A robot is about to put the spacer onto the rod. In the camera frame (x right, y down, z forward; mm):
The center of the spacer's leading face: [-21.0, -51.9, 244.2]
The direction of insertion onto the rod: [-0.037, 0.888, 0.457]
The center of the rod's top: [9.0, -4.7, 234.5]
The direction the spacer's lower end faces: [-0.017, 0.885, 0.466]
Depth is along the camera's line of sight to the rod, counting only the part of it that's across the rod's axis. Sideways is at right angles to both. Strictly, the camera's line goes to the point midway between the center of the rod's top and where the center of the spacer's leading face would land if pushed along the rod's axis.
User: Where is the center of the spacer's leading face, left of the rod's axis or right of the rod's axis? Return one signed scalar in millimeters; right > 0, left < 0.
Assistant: -31.0
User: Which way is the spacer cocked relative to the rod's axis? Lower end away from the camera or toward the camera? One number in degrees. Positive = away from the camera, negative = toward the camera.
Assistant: 0
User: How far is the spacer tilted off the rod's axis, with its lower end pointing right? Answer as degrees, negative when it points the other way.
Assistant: 1
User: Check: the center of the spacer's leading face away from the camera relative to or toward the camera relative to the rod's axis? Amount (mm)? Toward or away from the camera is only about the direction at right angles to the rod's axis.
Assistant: Away, 30.6 mm
